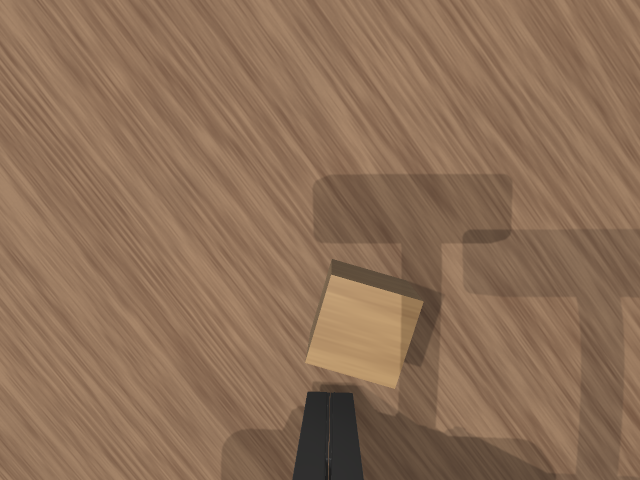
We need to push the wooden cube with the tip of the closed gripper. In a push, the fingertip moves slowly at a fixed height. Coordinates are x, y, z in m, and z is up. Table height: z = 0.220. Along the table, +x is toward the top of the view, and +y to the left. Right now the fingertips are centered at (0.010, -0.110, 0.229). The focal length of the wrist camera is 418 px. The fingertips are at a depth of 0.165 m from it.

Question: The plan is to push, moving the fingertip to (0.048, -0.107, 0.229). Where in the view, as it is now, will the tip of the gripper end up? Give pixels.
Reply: (322, 317)

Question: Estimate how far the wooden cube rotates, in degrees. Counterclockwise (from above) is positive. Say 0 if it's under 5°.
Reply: -30
